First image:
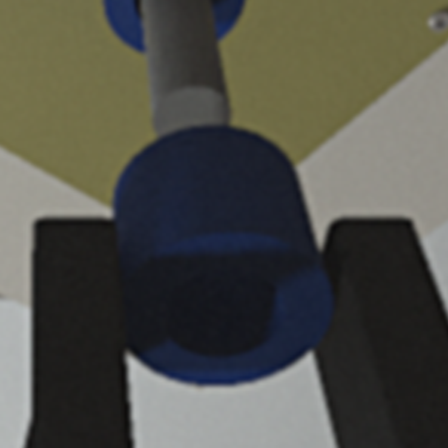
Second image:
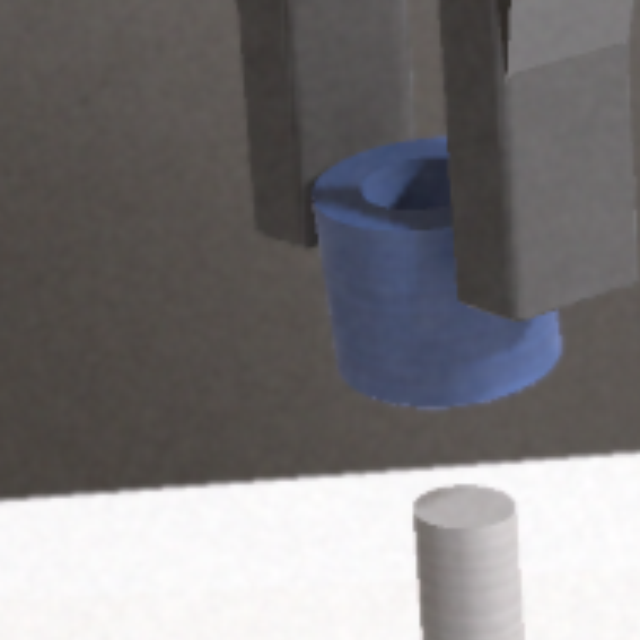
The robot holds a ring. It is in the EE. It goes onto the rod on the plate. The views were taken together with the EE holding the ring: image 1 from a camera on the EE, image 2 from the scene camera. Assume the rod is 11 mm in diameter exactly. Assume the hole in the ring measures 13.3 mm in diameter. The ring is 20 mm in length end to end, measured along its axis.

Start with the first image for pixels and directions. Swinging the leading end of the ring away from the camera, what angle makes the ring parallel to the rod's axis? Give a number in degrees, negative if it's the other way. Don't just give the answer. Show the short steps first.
If it were straight, the ring would be seen about 43° from end-on
It's seen about 38° from end-on
Its rear end leans 43 - 38 = 5° toward the camera, so its leading end points away from the camera
So: -5
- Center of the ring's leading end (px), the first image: [205, 201]
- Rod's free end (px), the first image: [191, 119]
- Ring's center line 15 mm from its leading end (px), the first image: [217, 282]
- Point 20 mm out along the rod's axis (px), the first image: [206, 219]
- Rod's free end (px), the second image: [464, 506]
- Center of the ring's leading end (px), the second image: [448, 356]
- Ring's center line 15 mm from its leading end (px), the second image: [430, 228]
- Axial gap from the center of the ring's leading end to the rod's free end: 17.6 mm
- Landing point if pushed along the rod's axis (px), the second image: [458, 508]
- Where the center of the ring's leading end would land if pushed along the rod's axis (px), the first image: [193, 114]
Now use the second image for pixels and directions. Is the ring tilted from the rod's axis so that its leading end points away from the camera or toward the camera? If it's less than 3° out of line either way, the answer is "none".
Away
